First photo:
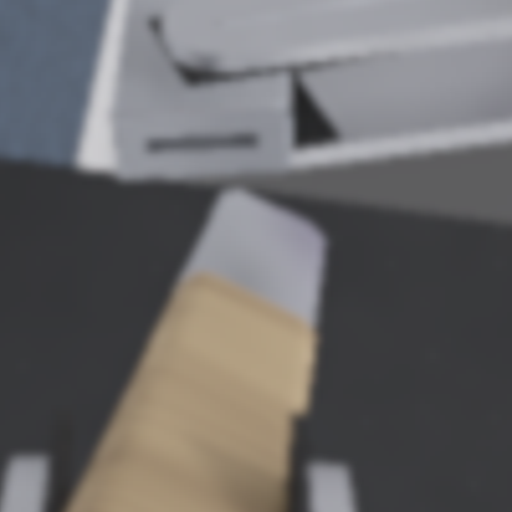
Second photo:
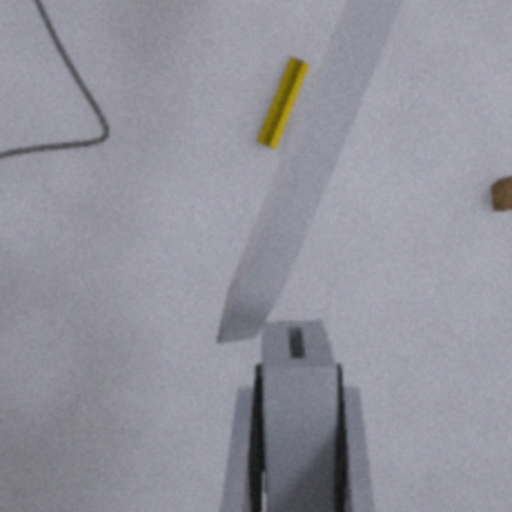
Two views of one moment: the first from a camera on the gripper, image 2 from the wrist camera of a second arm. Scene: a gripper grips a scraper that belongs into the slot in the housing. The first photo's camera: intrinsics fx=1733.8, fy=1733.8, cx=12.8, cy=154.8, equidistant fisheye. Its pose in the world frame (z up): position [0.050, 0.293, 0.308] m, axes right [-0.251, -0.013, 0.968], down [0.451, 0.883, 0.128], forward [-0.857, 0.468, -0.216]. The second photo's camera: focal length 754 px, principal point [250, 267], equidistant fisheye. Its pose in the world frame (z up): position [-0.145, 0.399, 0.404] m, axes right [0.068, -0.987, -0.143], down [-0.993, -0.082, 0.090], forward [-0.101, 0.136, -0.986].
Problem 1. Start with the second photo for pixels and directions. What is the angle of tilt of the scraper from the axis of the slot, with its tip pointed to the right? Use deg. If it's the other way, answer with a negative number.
-24
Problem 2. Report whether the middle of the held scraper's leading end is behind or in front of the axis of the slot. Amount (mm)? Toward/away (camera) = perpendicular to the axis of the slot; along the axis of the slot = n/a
In front, 10.0 mm
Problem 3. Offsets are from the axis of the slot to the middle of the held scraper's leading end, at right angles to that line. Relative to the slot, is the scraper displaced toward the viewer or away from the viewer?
Toward the viewer
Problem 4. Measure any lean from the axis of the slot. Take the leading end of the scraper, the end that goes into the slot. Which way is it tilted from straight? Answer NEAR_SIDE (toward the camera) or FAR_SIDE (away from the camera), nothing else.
NEAR_SIDE
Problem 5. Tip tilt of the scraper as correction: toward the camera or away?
As correction, the tip should be tilted 2° away from the camera.
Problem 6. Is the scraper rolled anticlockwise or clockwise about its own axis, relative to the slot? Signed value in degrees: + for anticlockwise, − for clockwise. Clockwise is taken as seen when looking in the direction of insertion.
-28
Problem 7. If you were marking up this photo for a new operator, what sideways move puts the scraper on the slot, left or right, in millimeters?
Right, 9.5 mm
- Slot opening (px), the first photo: [201, 143]
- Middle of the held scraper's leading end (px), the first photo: [275, 210]
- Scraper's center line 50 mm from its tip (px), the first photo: [252, 288]
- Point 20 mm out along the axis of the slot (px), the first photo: [197, 222]
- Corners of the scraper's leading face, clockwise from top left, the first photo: [240, 190], [311, 225], [309, 230], [238, 195]
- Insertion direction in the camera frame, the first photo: [0.12, -0.53, 0.84]
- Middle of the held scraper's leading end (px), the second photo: [236, 340]
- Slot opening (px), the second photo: [296, 342]
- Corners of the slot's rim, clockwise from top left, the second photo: [287, 327], [301, 327], [306, 358], [290, 358]
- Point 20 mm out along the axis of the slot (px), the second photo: [294, 223]
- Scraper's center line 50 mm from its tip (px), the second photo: [364, 31]
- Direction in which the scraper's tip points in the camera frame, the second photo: [-0.37, 0.91, 0.17]
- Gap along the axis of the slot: 3.9 mm
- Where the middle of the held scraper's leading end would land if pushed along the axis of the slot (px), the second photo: [237, 364]
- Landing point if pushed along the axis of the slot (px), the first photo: [275, 195]
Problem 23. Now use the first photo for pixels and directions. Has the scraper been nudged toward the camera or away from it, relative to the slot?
Away from it
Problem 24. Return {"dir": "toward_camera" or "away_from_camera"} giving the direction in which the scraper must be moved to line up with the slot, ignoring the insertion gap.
{"dir": "toward_camera"}
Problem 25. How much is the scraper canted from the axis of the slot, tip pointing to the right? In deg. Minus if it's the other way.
4
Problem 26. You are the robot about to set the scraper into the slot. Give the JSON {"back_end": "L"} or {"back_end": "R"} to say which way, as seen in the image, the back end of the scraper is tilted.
{"back_end": "L"}
